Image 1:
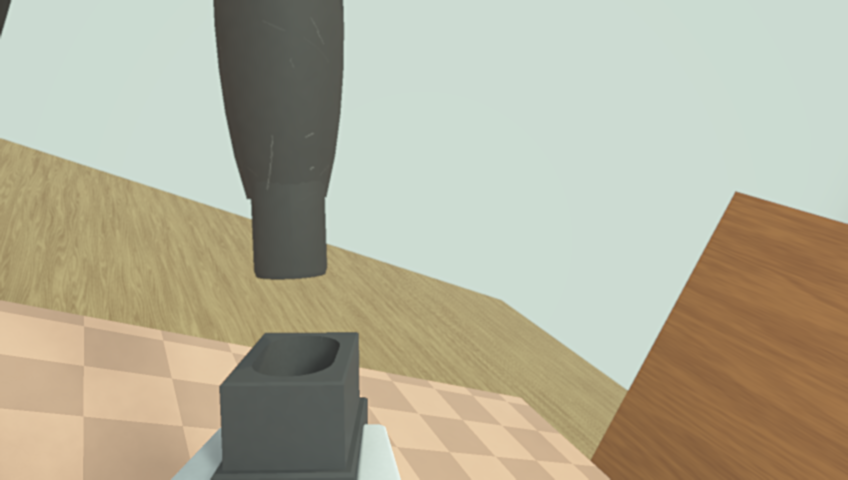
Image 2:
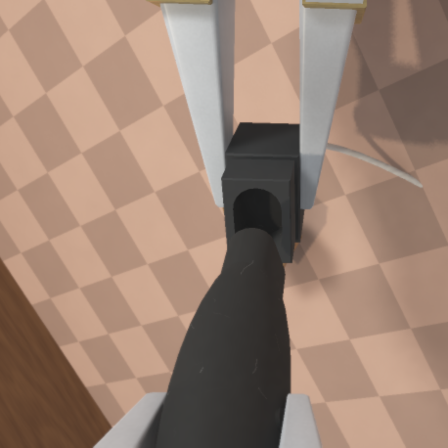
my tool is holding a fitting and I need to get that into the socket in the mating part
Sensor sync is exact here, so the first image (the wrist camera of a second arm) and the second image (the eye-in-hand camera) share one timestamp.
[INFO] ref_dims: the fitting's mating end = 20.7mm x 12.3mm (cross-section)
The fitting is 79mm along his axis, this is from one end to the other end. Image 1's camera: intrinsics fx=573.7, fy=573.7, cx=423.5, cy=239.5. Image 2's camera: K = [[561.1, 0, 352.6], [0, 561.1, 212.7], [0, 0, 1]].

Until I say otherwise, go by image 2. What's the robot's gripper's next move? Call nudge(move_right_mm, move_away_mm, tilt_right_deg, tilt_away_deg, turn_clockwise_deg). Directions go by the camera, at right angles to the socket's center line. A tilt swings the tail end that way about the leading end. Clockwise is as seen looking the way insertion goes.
nudge(-2.4, -2.3, -2, -3, 15)

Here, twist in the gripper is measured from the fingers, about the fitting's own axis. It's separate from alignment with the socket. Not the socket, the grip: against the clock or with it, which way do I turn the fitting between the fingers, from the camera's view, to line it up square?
with
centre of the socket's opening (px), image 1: [298, 353]
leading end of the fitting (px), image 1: [289, 272]
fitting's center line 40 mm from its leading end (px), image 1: [281, 41]
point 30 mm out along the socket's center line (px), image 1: [293, 182]
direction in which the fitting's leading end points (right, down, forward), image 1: [0.02, 1.00, 0.07]
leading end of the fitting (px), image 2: [257, 258]
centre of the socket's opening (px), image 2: [257, 223]
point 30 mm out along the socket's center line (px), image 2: [241, 284]
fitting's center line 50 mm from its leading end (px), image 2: [229, 414]
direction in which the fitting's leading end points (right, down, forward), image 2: [-0.04, -0.52, 0.85]
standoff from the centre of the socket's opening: 14 mm
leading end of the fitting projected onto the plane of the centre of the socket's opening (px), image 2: [264, 231]
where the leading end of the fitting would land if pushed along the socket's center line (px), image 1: [292, 348]

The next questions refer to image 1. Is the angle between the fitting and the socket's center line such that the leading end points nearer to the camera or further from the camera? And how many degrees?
nearer, 3°
